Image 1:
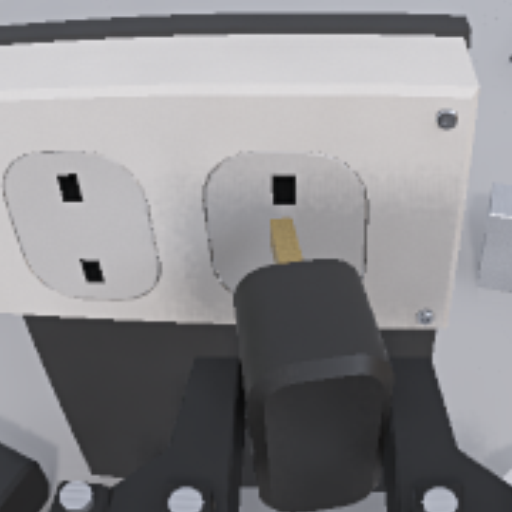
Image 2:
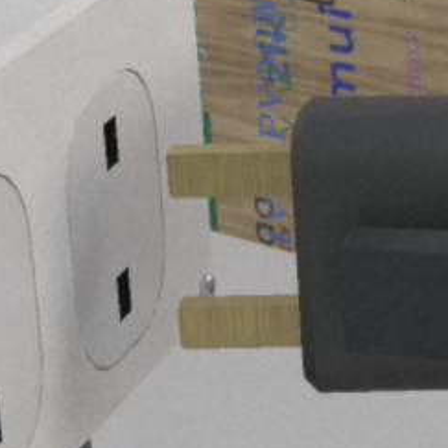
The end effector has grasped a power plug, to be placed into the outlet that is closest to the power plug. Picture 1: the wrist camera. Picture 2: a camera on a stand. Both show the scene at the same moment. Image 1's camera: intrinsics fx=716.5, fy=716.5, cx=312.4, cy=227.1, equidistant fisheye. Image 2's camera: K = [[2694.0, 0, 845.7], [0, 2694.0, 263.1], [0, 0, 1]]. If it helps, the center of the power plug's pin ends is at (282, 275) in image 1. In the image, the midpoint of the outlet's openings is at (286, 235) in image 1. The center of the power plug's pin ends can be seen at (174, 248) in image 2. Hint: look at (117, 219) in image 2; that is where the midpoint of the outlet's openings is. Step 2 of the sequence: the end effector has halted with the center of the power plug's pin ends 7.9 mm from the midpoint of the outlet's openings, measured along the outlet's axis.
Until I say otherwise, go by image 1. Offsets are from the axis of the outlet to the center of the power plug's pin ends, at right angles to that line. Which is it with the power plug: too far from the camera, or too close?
Too far from the camera, 3 mm.
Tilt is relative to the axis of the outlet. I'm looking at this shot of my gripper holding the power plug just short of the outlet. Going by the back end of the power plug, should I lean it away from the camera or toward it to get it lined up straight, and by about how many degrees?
Away from the camera, 2°
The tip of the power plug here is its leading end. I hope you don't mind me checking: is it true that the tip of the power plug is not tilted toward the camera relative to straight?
Yes
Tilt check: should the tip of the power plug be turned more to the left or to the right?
right
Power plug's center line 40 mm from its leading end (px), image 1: (322, 448)
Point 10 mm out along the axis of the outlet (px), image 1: (282, 269)
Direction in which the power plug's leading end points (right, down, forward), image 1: [-0.18, -0.61, 0.77]
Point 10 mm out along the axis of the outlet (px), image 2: (188, 224)
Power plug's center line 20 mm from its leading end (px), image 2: (323, 245)
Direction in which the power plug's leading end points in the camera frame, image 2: [-0.99, 0.02, -0.10]
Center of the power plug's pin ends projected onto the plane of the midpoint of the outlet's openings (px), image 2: (119, 244)
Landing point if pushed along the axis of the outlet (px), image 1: (285, 249)
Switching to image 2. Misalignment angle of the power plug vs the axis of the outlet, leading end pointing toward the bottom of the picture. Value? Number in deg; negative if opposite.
5
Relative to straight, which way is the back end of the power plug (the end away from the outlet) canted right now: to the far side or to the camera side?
Far side
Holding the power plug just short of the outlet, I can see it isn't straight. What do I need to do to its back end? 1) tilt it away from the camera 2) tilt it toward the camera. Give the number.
2
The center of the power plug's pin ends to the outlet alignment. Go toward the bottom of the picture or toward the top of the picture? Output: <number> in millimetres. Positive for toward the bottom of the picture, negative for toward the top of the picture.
-3
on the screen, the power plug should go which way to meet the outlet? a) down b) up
b
